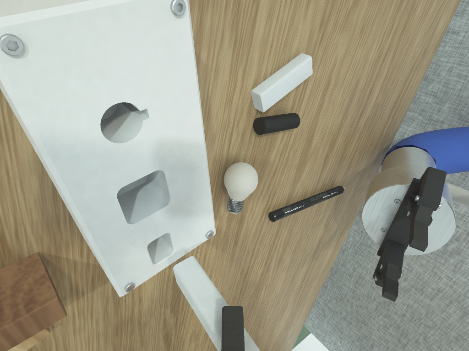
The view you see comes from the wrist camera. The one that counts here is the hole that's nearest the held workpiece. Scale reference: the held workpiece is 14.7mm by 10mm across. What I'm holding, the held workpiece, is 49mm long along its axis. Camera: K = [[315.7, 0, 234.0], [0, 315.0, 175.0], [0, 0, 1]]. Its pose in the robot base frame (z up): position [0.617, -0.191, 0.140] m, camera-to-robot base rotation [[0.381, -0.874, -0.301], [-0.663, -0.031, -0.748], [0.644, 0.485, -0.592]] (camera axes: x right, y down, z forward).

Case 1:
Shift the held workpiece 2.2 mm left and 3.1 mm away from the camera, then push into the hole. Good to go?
Not yet. Swing the held workpiece's rear end 6° right, pivoting on its tip. Then make that move, and guide it straight in.
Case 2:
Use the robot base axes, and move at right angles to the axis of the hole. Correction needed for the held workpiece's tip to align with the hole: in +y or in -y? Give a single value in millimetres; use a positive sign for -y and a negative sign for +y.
0.7
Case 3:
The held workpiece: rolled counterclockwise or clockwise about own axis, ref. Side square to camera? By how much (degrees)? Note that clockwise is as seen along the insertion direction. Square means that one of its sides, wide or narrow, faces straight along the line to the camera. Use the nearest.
11° clockwise
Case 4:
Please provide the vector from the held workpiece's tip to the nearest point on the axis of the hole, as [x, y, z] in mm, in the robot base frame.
[-3.7, -0.7, 0.0]
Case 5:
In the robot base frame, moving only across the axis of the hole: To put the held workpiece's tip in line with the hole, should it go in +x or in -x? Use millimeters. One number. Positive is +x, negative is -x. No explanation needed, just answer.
-3.7
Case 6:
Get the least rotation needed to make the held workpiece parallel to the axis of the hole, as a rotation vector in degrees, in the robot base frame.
[4, 4, 0]
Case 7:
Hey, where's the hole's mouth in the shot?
(161, 249)
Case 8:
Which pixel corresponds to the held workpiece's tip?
(185, 269)
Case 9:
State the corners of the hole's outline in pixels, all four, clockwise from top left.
(146, 245), (169, 231), (175, 252), (154, 266)
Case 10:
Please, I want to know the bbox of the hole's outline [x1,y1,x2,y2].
[146, 231, 175, 266]
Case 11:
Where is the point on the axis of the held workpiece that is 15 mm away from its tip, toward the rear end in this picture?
(202, 296)
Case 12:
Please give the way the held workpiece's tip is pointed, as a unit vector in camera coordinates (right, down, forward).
[-0.57, -0.54, 0.62]
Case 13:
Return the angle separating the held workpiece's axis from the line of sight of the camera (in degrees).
59
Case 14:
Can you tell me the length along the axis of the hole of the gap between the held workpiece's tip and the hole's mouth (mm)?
18.4
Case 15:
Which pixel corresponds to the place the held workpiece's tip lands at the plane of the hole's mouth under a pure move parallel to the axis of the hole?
(163, 243)
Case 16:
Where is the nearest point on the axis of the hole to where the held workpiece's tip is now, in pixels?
(183, 275)
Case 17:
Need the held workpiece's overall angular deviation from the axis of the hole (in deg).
6
